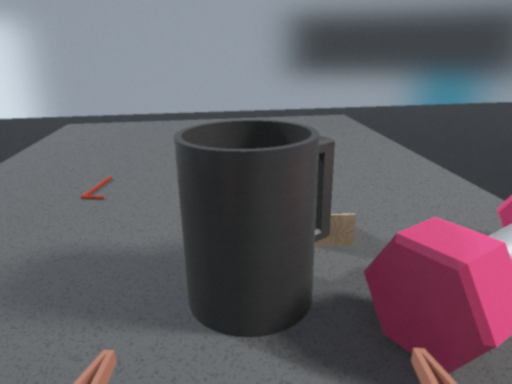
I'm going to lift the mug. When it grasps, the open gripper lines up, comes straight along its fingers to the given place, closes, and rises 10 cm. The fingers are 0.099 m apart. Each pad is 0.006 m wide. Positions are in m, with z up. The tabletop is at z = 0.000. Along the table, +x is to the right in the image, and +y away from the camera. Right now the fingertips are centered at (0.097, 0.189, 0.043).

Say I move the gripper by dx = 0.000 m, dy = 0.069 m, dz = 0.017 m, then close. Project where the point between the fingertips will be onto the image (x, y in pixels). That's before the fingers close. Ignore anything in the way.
(259, 221)

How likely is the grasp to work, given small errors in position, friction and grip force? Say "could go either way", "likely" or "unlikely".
unlikely
